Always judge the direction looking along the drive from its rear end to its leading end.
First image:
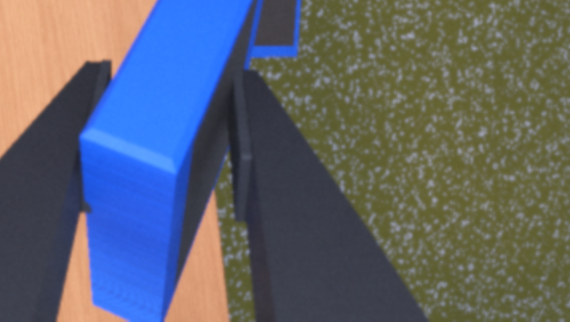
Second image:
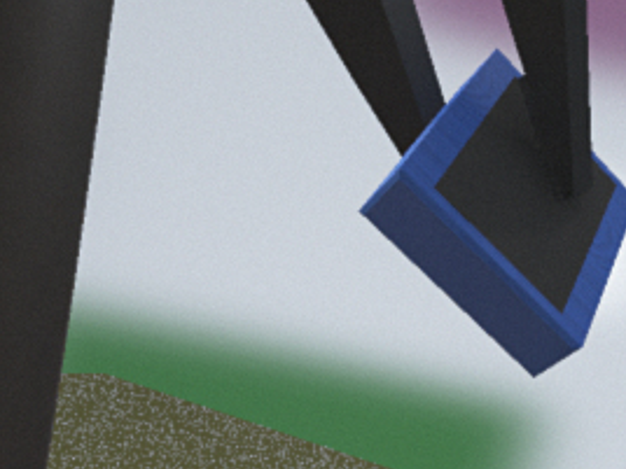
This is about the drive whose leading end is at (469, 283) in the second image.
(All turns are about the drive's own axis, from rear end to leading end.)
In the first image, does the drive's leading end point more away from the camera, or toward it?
Away
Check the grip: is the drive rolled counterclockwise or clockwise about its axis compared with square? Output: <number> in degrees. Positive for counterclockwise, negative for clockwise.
-19
